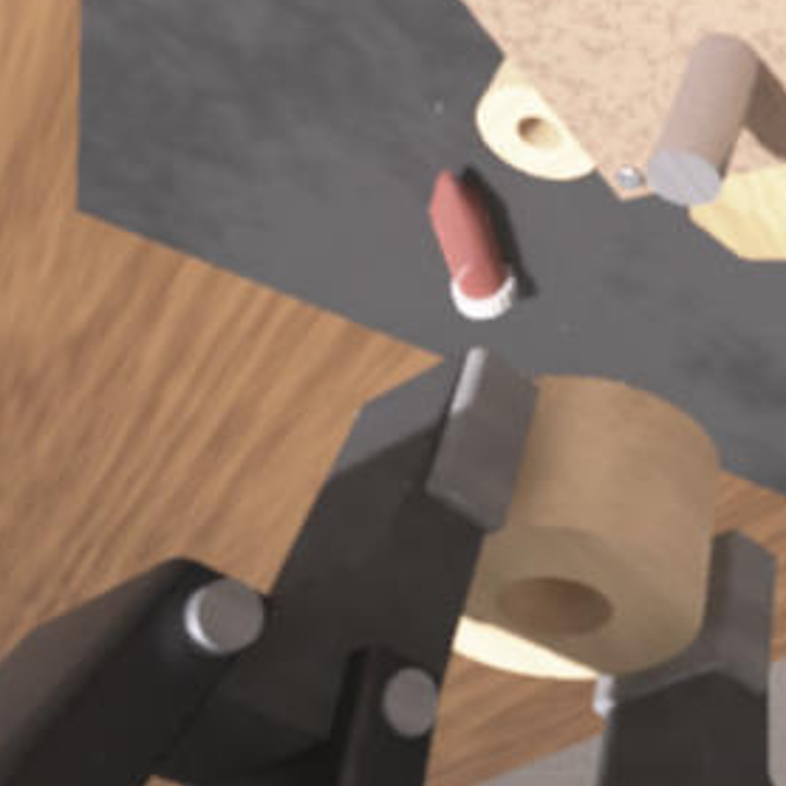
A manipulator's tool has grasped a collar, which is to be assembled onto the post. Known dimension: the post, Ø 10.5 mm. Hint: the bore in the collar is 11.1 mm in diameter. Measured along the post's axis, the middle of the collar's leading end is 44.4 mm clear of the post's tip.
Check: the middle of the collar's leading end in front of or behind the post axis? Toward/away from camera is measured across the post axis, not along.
in front
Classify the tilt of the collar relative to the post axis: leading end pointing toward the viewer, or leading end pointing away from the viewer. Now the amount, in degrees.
7.5° away
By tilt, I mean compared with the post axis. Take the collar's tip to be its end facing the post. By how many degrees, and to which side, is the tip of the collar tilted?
6.7° to the left
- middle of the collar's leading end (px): [585, 459]
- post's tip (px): [683, 179]
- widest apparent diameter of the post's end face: 79 px
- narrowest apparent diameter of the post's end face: 51 px
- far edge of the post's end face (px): [674, 202]
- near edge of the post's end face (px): [692, 154]
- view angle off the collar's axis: 55.6°
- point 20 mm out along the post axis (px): [640, 296]
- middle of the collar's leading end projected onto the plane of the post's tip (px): [692, 163]
